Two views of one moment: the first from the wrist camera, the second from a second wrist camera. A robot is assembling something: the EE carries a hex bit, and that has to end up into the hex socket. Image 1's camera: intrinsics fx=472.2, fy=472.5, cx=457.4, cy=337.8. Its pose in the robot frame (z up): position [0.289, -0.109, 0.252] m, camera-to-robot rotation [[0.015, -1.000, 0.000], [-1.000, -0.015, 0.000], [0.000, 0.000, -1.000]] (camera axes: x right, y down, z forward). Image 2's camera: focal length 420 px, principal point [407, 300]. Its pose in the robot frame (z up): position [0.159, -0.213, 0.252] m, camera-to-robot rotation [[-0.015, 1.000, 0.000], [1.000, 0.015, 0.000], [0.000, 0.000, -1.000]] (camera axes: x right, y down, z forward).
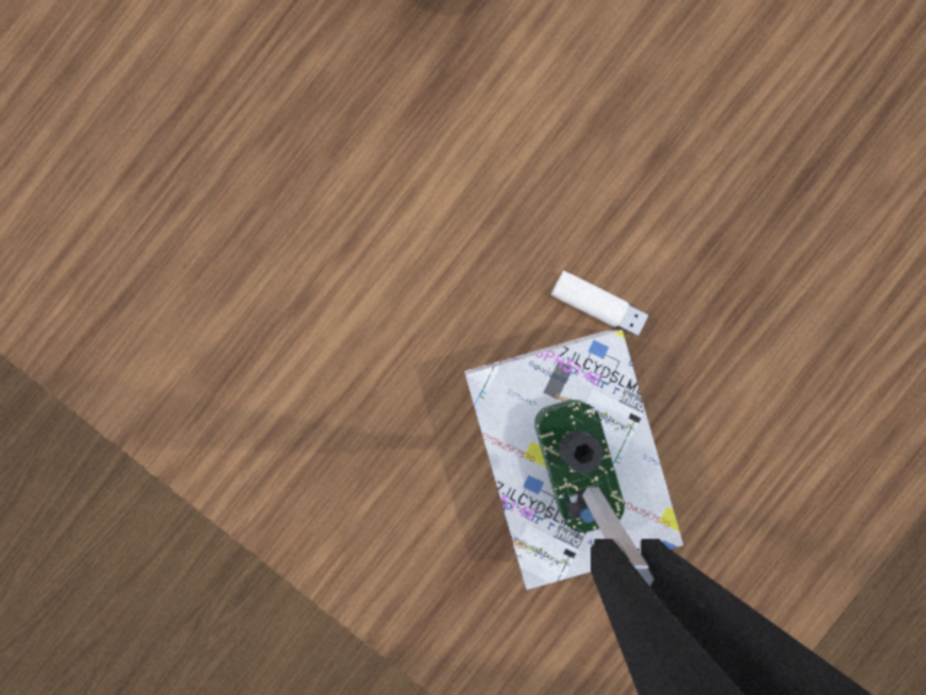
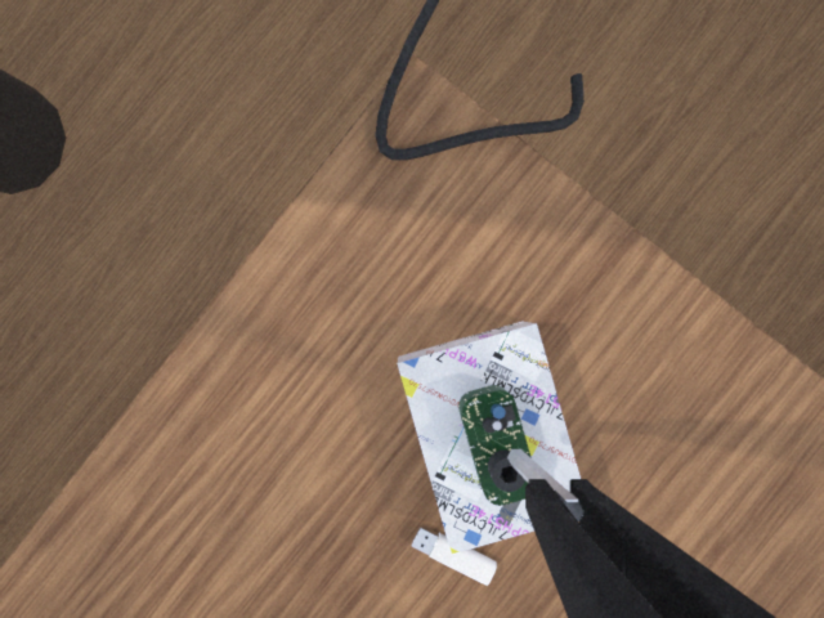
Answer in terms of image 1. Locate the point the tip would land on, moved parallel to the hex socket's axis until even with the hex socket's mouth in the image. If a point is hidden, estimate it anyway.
[584, 485]

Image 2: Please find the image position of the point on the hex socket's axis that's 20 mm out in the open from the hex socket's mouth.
[520, 494]

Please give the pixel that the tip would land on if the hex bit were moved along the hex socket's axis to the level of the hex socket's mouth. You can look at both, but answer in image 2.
[509, 447]

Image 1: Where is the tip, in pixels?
[592, 495]

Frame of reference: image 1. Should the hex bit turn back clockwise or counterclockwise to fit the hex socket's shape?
counterclockwise

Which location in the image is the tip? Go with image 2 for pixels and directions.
[515, 456]

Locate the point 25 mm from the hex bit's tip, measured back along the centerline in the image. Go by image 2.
[535, 476]

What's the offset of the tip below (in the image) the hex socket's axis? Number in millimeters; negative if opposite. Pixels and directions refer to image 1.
+13.2

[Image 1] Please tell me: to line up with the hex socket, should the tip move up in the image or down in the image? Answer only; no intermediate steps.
Up

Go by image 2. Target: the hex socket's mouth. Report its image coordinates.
[509, 474]

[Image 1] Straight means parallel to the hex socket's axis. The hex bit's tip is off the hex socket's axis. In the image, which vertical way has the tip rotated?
Up

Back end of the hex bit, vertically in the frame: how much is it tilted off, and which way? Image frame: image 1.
4.1°, down

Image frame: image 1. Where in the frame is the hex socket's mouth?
[584, 454]

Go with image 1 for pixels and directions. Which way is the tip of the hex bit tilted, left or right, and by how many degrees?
Right, 2.9 degrees

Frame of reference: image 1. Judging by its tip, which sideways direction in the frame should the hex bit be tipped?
Left

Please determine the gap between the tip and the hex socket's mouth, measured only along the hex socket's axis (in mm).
12.5

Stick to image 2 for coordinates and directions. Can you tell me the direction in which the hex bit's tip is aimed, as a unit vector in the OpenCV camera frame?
[-0.05, 0.07, 1.00]

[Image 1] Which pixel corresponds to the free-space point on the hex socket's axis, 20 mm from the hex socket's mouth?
[598, 467]

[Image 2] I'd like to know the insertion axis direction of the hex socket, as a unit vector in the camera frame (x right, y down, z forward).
[0.00, 0.00, 1.00]
